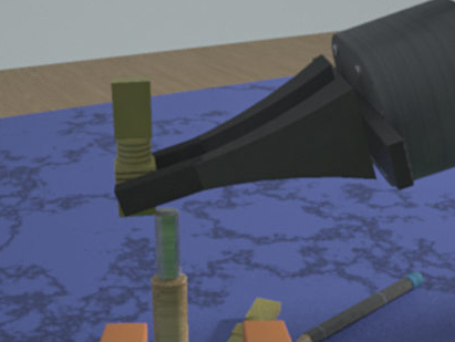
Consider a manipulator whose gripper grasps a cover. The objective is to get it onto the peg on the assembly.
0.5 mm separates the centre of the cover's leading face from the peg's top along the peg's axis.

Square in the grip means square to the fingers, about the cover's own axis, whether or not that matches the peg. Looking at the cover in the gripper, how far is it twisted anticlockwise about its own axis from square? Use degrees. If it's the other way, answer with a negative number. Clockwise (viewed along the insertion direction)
3
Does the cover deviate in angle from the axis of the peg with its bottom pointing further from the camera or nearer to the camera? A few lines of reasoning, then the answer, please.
If it were straight, the cover would be seen about 66° from end-on
It's seen about 63° from end-on
Its rear end leans 66 - 63 = 3° nearer to the camera, so its bottom points further from the camera
Answer: further
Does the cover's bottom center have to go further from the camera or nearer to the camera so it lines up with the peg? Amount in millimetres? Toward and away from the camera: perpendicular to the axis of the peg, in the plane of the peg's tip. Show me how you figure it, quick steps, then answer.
Bottom at (137, 210), peg at (166, 209)
Gap along the axis ≈ 0.5 mm
Pushed straight on, it lands at (137, 211)
Its miss has a component of 0.3 px nearer to the camera
Scale that way ≈ 0.94 px/mm
Offset = 0.3 / 0.94 = 0.3 mm
Answer: 0.3 mm further
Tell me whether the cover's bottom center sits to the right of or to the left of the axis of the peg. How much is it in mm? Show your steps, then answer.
Bottom at (137, 210), peg at (166, 209)
Gap along the axis ≈ 0.5 mm
Pushed straight on, it lands at (137, 211)
Its miss has a component of 29.5 px to the left
Scale that way ≈ 2.32 px/mm
Offset = 29.5 / 2.32 = 12.7 mm
Answer: 12.7 mm left
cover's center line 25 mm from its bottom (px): (134, 156)
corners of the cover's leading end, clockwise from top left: (118, 205), (154, 202), (156, 215), (118, 218)
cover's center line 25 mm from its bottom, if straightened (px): (134, 155)
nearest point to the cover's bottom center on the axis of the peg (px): (166, 208)
